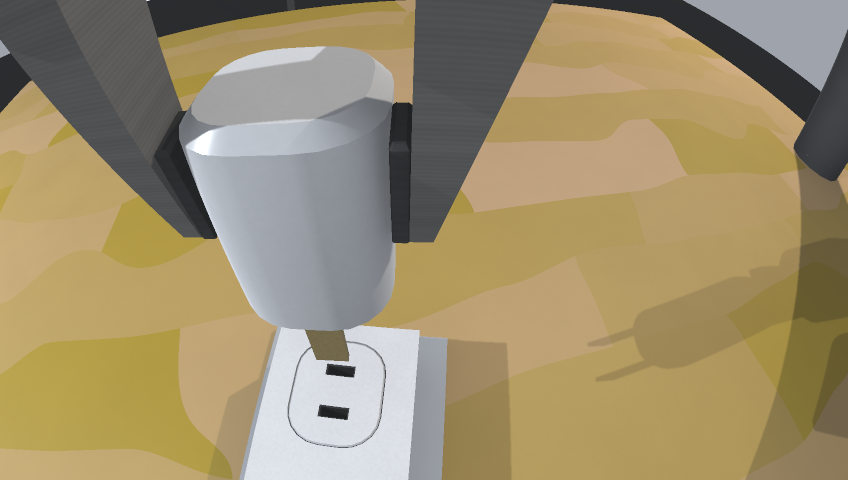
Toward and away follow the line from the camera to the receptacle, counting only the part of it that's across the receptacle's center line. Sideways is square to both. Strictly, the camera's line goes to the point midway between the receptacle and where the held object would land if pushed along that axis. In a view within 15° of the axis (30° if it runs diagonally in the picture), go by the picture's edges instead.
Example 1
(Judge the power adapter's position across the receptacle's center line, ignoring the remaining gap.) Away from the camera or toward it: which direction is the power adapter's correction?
Away from the camera.

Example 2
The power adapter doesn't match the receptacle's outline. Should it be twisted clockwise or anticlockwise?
clockwise

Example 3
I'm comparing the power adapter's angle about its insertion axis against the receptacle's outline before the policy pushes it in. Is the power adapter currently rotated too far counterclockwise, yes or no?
Yes.

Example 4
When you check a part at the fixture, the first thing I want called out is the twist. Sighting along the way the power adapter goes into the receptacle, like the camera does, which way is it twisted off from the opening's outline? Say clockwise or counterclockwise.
counterclockwise

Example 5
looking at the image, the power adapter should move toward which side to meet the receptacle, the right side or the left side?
the left side

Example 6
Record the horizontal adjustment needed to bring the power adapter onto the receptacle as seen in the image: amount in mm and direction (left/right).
4.3 mm left
